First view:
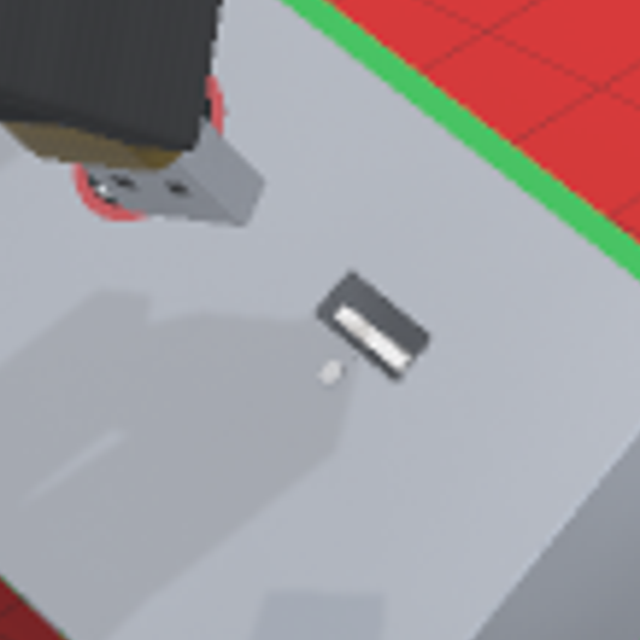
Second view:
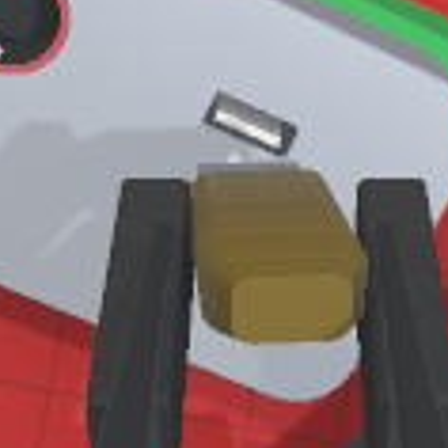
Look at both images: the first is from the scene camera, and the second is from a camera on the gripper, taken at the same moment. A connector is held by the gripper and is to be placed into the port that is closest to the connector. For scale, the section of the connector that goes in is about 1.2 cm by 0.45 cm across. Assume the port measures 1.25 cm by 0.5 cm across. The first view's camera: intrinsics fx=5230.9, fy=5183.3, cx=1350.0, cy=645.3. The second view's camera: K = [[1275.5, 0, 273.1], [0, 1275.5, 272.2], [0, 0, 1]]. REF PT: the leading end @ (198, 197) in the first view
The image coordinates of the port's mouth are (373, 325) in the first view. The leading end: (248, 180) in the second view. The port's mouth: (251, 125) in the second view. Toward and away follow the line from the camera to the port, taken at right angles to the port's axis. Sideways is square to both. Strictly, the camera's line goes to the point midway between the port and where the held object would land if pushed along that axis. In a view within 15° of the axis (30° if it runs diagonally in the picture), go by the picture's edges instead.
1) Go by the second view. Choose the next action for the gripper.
Tilt the connector's rear end 4.3° to the left and 4.2° further from the camera, pivoting on its leading end. Turn it 26.0° clockwise, as seen from its rear end. Shift the connector 0.8 mm to the right. Then slide it straight in.
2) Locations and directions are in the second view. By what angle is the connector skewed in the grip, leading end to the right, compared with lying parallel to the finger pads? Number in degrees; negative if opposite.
-6.2
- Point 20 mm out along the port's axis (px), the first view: (232, 222)
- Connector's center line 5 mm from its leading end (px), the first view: (166, 165)
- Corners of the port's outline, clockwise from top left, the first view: (350, 268), (433, 337), (396, 383), (313, 313)
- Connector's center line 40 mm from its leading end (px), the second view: (287, 295)
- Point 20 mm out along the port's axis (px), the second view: (254, 173)
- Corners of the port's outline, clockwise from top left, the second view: (217, 89), (300, 128), (284, 159), (201, 122)
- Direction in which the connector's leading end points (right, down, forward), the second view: [-0.11, -0.33, 0.94]
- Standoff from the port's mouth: 23.7 mm
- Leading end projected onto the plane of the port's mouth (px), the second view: (244, 122)
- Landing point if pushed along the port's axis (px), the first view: (366, 320)
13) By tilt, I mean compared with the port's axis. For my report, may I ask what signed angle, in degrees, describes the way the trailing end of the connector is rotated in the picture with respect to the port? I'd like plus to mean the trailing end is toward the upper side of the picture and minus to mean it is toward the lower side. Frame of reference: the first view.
+5.7°
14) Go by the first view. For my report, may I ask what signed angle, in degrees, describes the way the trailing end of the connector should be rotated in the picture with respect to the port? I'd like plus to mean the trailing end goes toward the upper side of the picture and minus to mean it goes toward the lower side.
-5.7°
